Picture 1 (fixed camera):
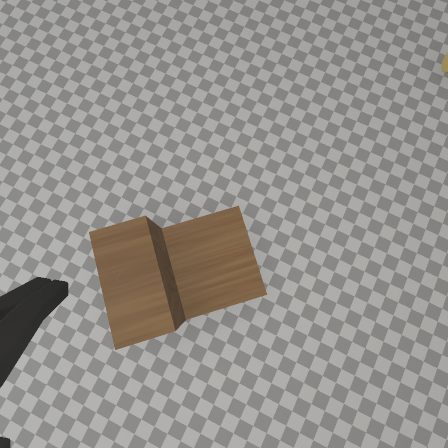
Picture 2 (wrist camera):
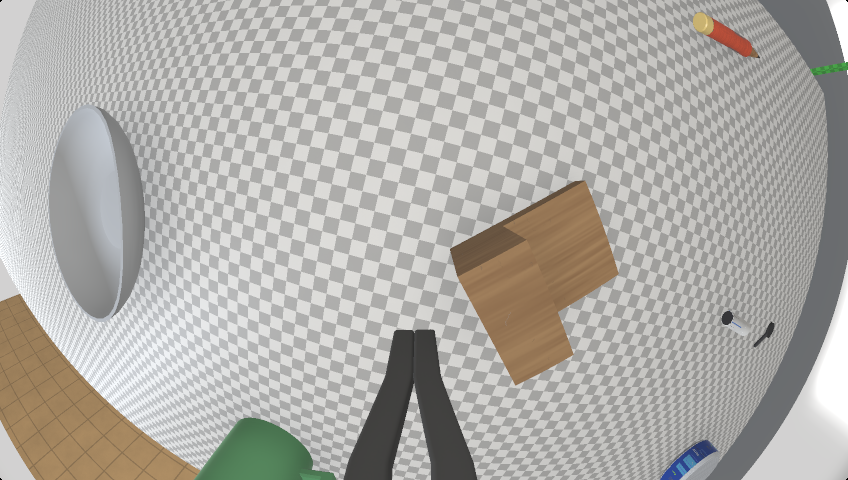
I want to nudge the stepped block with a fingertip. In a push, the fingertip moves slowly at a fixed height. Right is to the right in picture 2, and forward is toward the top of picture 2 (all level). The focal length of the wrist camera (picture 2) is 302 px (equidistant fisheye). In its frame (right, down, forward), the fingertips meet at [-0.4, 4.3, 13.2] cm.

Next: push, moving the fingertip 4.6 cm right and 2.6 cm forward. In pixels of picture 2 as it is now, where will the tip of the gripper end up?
[519, 282]

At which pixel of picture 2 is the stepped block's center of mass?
[526, 282]

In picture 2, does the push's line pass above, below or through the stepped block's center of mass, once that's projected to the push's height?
Above it

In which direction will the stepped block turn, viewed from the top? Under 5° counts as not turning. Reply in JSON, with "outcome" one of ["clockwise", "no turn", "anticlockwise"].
{"outcome": "clockwise"}

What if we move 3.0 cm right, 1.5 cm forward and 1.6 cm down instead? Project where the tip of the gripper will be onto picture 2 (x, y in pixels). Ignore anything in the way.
[477, 293]

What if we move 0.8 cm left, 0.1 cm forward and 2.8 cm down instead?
[402, 309]

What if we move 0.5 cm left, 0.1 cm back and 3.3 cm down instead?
[409, 308]

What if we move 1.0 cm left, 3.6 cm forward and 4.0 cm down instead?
[399, 242]

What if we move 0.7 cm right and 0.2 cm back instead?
[430, 340]
